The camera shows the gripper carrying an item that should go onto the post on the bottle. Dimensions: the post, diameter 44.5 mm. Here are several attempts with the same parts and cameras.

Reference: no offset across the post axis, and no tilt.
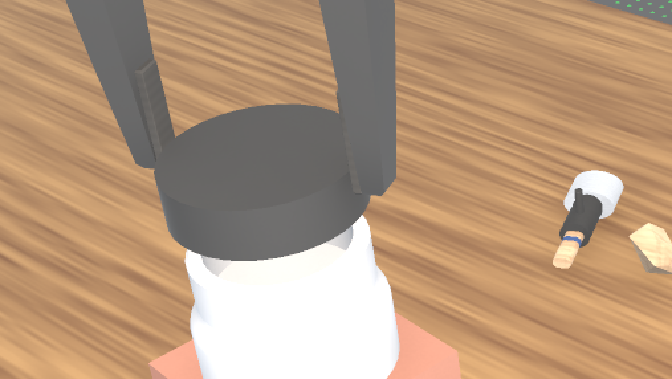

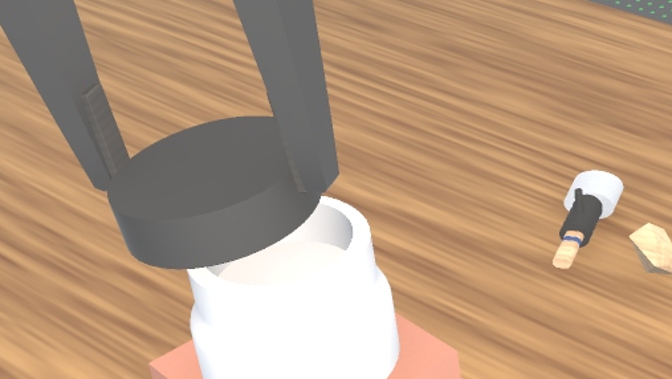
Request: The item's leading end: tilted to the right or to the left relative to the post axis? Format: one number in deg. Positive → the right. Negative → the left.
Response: 6

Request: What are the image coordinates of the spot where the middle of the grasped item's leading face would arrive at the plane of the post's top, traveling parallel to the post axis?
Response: (229, 233)

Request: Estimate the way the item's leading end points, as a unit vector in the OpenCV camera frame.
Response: [0.19, 0.82, 0.54]

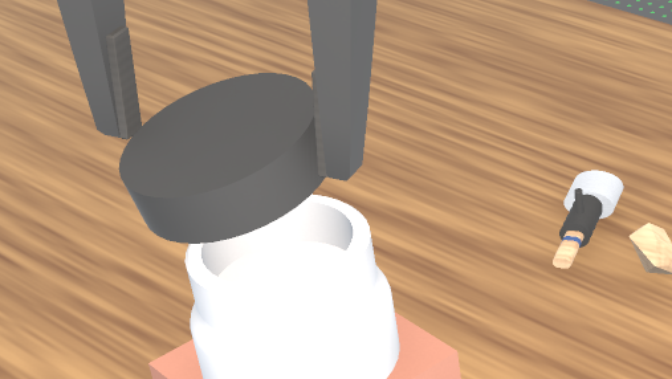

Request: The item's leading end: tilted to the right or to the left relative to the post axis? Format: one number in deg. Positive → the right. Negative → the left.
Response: 12

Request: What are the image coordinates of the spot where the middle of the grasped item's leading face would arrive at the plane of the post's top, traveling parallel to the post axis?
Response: (251, 232)

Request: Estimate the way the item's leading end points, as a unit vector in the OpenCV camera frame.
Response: [0.26, 0.74, 0.62]

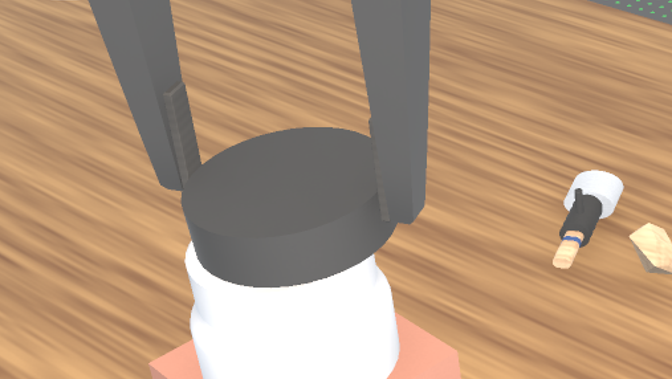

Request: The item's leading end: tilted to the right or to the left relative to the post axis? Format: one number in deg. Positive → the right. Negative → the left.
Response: 2

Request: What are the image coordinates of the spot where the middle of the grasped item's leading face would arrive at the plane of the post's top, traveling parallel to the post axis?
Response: (302, 250)

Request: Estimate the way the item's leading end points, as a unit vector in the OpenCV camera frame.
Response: [0.11, 0.81, 0.58]

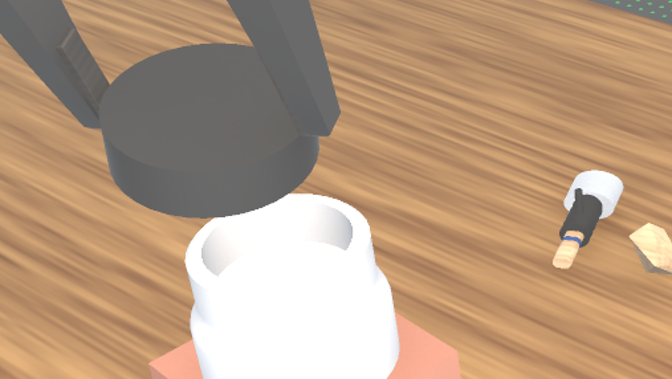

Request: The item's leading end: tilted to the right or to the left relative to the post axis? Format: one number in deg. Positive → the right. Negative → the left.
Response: -4

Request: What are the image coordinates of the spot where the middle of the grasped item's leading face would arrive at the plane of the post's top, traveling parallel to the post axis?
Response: (234, 237)

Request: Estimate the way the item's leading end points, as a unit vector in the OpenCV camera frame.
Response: [-0.04, 0.72, 0.69]

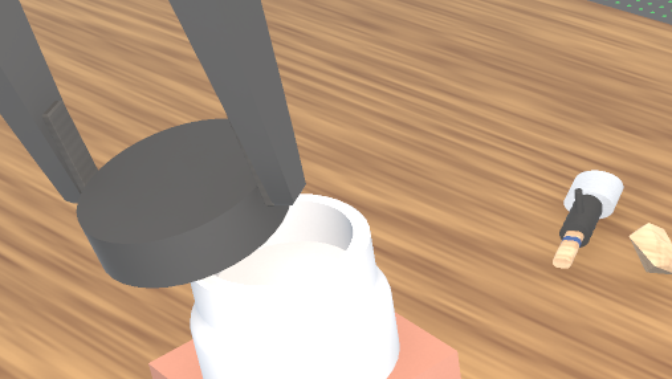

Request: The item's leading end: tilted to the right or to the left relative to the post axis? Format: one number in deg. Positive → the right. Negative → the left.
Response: 10

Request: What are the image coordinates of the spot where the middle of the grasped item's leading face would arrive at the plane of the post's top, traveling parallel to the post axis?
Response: (199, 237)

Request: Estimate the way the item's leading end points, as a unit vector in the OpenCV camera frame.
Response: [0.23, 0.75, 0.62]

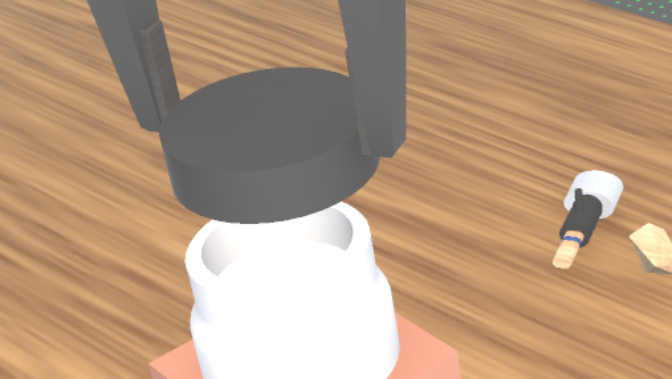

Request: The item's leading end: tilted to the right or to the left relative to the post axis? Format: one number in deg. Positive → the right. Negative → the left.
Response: 0

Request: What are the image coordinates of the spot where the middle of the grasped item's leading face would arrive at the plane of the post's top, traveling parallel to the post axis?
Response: (291, 241)

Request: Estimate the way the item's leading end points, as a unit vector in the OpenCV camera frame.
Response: [0.07, 0.81, 0.58]

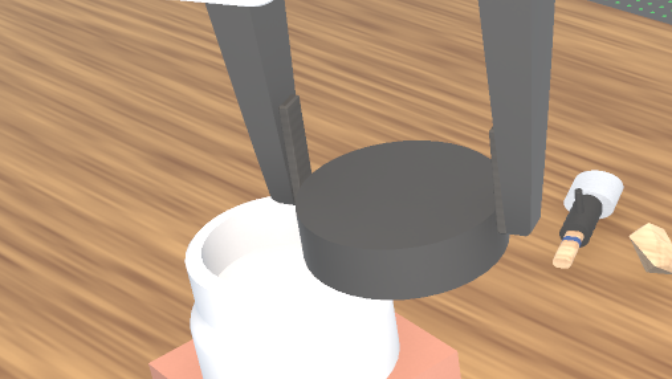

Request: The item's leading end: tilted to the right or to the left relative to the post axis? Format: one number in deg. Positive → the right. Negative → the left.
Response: -1

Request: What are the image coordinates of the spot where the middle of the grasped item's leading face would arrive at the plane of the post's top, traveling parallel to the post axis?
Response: (408, 251)

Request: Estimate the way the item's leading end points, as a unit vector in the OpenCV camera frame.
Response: [0.06, 0.82, 0.57]
